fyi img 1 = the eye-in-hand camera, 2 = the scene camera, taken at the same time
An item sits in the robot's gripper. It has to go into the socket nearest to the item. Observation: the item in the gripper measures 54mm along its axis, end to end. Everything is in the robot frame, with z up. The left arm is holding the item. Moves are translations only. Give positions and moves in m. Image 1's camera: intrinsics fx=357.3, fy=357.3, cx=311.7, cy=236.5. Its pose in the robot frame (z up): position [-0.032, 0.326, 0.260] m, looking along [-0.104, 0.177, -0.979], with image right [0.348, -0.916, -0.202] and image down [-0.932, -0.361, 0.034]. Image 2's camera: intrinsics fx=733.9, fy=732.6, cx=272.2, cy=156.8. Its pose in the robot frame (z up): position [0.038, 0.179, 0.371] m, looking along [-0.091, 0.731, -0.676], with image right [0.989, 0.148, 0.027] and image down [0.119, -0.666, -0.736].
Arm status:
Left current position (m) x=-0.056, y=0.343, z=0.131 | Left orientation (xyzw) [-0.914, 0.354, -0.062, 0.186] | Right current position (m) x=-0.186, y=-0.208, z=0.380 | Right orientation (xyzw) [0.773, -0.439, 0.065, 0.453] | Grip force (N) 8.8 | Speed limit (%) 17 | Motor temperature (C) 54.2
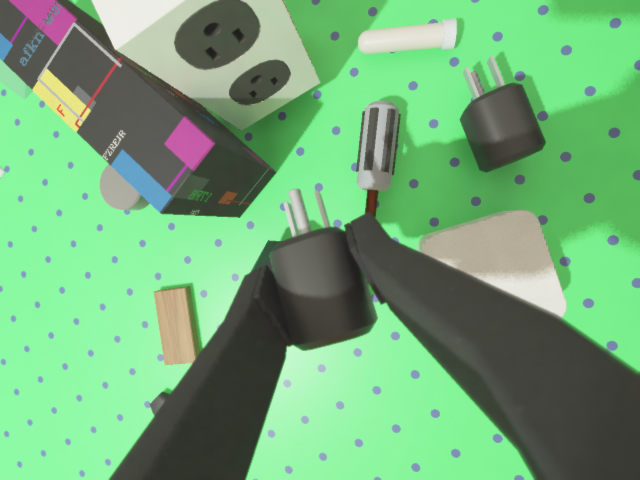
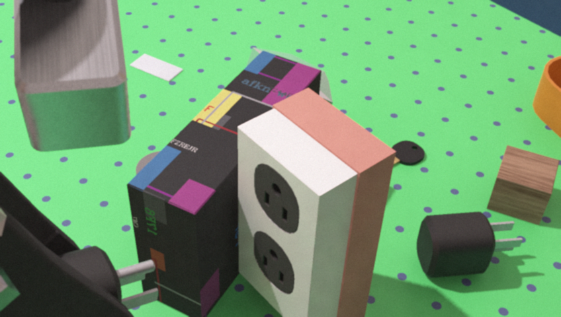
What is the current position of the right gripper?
x=-0.186, y=-0.208, z=0.380

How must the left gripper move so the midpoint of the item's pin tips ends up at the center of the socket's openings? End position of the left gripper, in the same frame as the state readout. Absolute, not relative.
x=-0.012, y=0.391, z=0.135

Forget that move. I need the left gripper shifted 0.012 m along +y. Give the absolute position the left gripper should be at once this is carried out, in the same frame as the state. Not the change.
x=-0.056, y=0.355, z=0.131

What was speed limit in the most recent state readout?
17%
